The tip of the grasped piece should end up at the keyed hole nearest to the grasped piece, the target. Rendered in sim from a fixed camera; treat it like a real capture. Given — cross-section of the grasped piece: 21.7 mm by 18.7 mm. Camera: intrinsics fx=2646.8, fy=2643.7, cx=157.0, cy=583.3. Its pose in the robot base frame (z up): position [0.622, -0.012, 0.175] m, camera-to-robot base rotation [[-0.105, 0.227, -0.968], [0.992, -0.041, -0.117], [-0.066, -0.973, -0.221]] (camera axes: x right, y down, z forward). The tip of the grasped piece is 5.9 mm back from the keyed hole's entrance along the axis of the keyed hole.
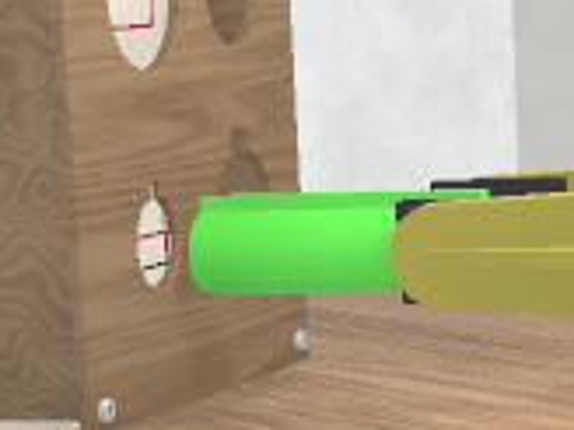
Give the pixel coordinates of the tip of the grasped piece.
(207, 251)

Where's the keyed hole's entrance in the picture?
(159, 242)

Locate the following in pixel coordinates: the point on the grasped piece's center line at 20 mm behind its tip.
(288, 250)

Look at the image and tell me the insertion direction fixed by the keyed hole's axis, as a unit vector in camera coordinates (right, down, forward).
[-0.89, -0.04, 0.46]

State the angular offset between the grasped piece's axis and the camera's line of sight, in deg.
64

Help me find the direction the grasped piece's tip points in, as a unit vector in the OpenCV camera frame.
[-0.89, -0.04, 0.46]

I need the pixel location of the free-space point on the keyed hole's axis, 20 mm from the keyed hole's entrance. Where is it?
(241, 241)

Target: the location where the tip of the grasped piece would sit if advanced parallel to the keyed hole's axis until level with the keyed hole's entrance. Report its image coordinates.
(184, 252)

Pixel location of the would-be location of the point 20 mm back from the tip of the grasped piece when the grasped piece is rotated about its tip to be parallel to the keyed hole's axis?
(288, 250)

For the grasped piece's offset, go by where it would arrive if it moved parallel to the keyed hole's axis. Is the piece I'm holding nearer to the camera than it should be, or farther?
It's farther than it should be.

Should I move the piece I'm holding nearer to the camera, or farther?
I should move it nearer.

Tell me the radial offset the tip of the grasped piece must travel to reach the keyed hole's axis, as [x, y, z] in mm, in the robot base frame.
[10.7, -4.2, 3.5]

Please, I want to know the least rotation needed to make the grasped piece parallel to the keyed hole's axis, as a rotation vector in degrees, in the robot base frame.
[0, 0, 0]

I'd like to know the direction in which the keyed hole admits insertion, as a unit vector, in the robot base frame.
[-0.36, -0.93, 0.00]

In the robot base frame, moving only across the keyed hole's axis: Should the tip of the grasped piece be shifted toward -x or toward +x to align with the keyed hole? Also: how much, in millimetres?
10.7 mm +x

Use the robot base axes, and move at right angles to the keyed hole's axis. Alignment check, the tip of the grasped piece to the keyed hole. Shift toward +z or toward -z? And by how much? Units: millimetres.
3.5 mm +z

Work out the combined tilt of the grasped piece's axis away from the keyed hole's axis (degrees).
0
